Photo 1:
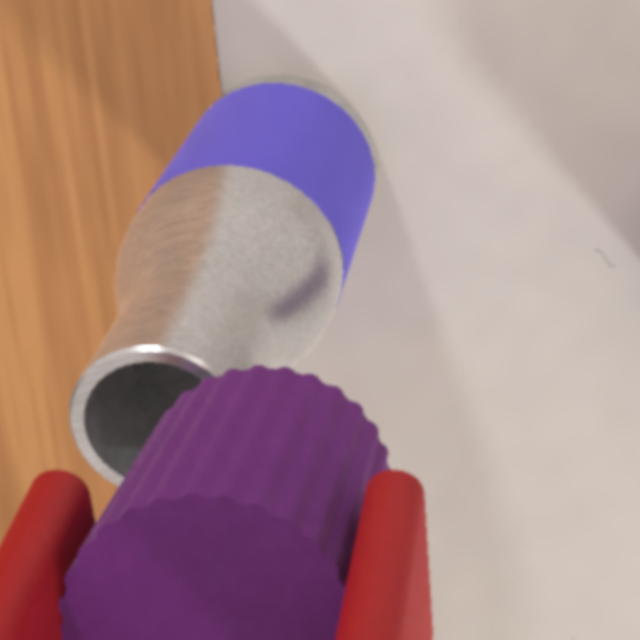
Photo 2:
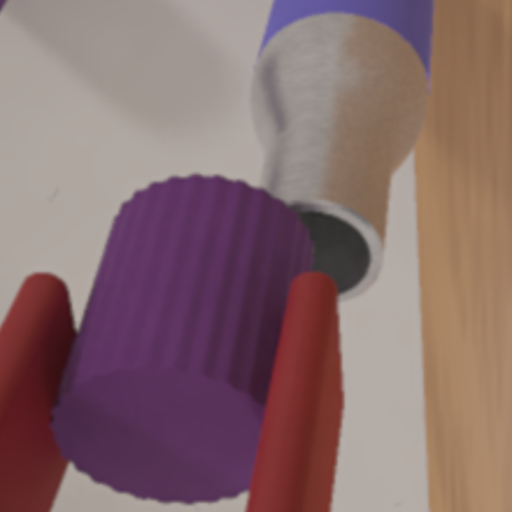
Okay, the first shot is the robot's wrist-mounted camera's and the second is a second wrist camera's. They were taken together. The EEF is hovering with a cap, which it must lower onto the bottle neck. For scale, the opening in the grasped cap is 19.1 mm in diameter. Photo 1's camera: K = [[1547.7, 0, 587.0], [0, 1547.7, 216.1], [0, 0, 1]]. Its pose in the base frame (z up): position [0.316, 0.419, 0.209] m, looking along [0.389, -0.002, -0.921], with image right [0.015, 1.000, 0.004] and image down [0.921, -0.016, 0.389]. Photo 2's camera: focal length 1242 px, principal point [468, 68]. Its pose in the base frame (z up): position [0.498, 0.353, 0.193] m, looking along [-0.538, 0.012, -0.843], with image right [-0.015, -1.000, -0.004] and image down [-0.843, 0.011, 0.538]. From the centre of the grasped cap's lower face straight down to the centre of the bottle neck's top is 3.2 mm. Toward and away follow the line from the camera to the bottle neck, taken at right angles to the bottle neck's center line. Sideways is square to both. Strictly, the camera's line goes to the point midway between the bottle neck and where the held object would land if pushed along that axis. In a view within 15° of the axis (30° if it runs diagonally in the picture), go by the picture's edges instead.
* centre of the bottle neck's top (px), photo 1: [156, 425]
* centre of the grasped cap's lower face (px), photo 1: [270, 479]
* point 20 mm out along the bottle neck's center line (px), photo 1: [99, 541]
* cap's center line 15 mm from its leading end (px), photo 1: [239, 553]
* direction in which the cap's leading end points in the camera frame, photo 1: [-0.01, -0.28, 0.96]
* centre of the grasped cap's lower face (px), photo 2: [213, 246]
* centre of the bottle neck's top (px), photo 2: [313, 255]
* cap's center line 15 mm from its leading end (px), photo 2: [190, 344]
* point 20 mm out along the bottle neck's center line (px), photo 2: [294, 374]
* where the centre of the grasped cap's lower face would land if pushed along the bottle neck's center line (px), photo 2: [217, 229]
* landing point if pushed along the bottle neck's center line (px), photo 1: [275, 462]

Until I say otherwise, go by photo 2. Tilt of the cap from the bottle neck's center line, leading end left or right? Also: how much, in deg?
left, 1.3°

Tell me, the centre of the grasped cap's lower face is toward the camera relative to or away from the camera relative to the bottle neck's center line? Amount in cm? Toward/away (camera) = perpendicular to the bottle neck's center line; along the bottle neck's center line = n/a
toward, 0.1 cm

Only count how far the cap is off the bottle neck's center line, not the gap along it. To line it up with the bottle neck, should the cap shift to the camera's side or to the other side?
the other side

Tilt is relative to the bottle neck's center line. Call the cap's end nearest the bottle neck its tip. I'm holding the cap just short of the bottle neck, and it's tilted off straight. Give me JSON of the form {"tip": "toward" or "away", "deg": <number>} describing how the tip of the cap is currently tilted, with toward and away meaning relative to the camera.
{"tip": "toward", "deg": 6.3}

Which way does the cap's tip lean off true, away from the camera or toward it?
Toward

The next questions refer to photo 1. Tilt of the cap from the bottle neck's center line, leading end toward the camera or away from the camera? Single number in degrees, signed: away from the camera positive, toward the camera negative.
6.0
